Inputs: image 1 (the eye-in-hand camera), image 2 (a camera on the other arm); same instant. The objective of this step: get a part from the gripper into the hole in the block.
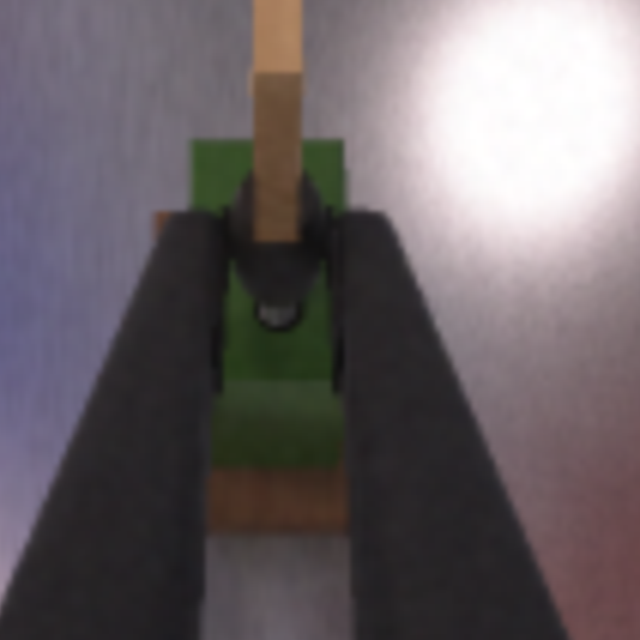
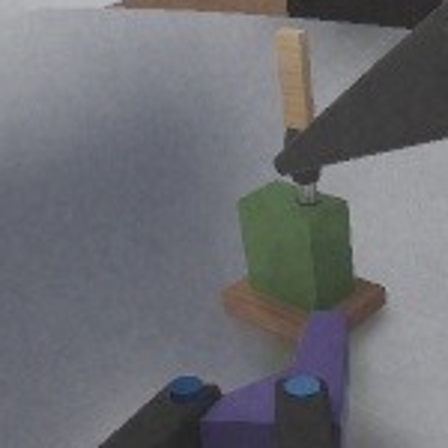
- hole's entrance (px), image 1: (280, 299)
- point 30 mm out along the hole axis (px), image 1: (280, 185)
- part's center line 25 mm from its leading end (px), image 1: (277, 207)
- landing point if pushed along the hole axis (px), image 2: (308, 201)
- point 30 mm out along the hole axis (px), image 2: (299, 118)
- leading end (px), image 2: (308, 201)
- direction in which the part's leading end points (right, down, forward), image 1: [0.00, 0.42, 0.91]
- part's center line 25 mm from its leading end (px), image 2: (300, 132)
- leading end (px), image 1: (277, 299)
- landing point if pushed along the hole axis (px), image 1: (277, 300)
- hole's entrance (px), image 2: (308, 201)
